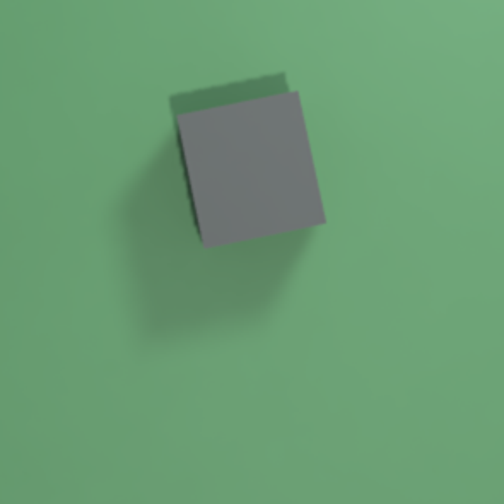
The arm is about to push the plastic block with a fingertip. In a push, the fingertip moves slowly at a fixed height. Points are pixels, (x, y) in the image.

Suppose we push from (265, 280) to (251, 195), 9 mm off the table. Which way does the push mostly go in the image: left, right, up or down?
up

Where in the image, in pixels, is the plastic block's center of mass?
(249, 171)

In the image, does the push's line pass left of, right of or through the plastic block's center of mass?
Through it

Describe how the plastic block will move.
It slides along with almost no turn.
